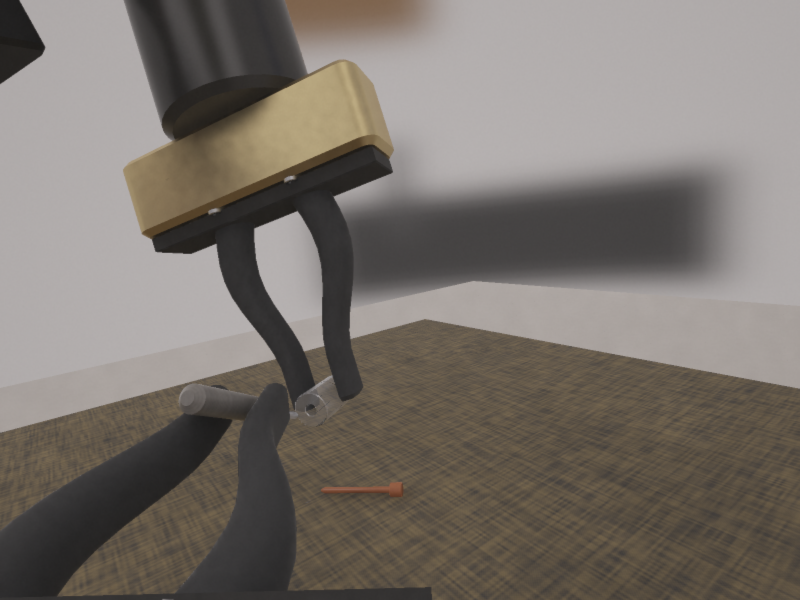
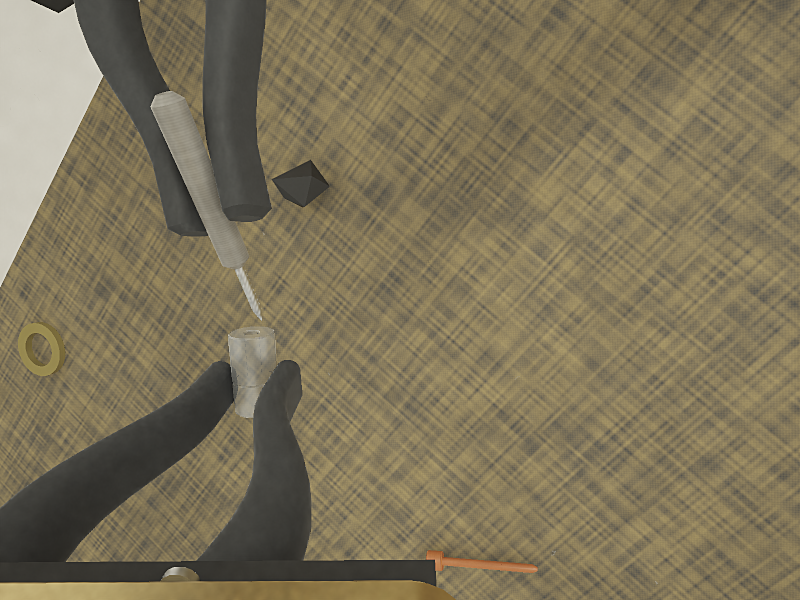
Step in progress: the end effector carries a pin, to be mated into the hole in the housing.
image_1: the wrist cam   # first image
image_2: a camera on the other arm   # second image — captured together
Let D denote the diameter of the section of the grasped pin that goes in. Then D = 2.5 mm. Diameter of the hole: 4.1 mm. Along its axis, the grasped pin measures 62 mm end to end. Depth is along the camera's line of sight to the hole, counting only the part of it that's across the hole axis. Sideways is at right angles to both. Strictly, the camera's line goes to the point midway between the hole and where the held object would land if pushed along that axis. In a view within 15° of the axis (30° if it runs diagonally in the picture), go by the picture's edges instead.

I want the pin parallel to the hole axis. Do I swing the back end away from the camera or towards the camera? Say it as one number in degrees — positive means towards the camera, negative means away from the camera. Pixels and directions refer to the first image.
-17
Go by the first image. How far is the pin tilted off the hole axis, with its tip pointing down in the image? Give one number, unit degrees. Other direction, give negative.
18
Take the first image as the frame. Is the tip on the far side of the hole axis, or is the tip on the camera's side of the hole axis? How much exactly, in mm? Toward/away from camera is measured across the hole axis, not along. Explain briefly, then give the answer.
The first image: tip at (298, 416), hole at (310, 410)
The second image: tip at (261, 320), hole at (251, 332)
Let g be the gap along the axis, d the offset away from the first image's camera, and s the offset downward in the first image
s ≈ -0.9 mm
In the first image it looks 4.5 mm out along the axis: 0.54 g + 0.84 d = 4.5
In the second image it looks 3.2 mm out along the axis: 0.96 g + 0.27 s = 3.2
Solving: g = 3.6 mm, d = 3.1 mm
Final answer: far side, 3.1 mm
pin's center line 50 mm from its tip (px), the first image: (216, 402)
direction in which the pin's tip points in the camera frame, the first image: [0.23, 0.29, 0.93]
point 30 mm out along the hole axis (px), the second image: (242, 227)
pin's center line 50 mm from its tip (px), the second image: (187, 148)
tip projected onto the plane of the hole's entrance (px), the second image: (262, 331)
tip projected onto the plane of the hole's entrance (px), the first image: (303, 412)
